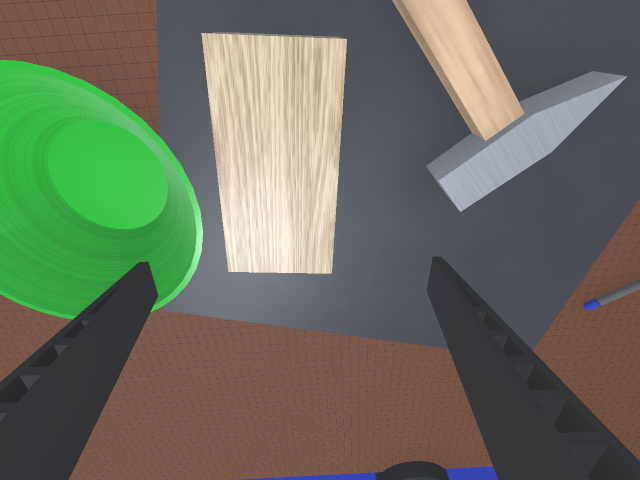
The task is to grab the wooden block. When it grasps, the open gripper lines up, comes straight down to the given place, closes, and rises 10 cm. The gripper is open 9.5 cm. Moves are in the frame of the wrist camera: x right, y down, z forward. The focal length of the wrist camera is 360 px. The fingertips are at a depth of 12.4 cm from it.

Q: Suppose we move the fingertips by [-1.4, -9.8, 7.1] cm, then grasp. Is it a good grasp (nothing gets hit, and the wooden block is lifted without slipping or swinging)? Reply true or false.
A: true

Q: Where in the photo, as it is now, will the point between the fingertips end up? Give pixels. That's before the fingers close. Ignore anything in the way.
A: [277, 83]

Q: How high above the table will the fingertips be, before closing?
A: 2.3 cm

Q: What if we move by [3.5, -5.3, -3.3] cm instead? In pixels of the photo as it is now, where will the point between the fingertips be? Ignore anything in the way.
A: [418, 79]

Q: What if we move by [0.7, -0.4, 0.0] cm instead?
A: [312, 266]

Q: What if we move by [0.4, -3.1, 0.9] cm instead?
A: [304, 191]

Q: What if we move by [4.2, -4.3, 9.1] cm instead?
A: [374, 189]
